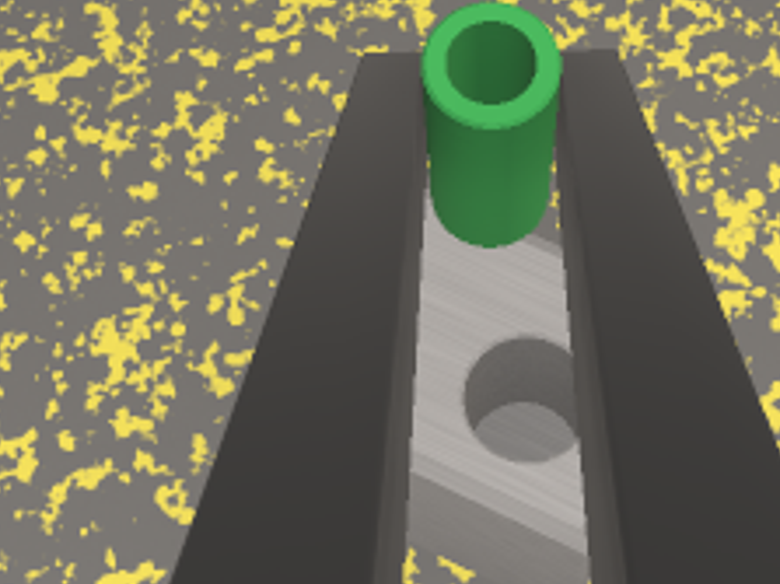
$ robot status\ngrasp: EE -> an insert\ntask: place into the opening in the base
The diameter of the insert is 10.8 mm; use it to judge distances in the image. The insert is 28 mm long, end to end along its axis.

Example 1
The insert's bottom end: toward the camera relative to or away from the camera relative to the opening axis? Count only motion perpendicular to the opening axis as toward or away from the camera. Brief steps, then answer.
Tip at (489, 191), opening at (527, 397)
Gap along the axis ≈ 39.3 mm
Pushed straight in, it lands at (490, 323)
Its miss has a component of 72.3 px away from the camera
Scale that way ≈ 8.76 px/mm
Offset = 72.3 / 8.76 = 8.3 mm
=> away

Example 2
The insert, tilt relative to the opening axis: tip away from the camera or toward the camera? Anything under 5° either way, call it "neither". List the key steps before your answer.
Tip at (489, 191)
20 mm back along its center line: (490, 105)
If it were straight, that would be at (489, 100)
The difference has a component of 5.8 px toward the camera
At about 11.2 px/mm, that's 5.8 / 11.2 = 0.5 mm
Its rear end leans asin(0.5 / 20) = 1° that way, so its tip points away from the camera
=> neither

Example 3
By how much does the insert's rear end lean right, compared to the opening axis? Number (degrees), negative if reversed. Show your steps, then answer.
Tip at (489, 191)
20 mm back along its center line: (490, 105)
If it were straight, that would be at (489, 100)
The difference has a component of 1.6 px right
At about 12.33 px/mm, that's 1.6 / 12.33 = 0.1 mm
Its rear end leans asin(0.1 / 20) = 0° that way
=> 0

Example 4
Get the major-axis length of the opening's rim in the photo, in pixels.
127

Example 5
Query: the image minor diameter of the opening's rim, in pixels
123

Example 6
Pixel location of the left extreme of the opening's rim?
(463, 395)

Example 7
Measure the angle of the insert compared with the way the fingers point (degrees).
45

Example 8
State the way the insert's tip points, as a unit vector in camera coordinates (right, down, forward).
[0.02, 0.38, 0.92]

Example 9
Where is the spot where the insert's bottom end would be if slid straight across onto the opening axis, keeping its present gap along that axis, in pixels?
(535, 279)
